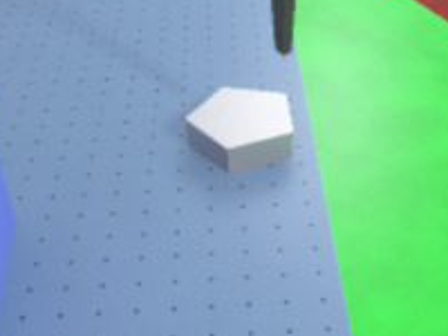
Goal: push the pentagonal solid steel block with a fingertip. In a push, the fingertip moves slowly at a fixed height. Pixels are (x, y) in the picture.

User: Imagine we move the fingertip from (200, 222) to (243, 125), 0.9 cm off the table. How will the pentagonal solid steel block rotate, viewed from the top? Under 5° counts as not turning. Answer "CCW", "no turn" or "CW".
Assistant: no turn
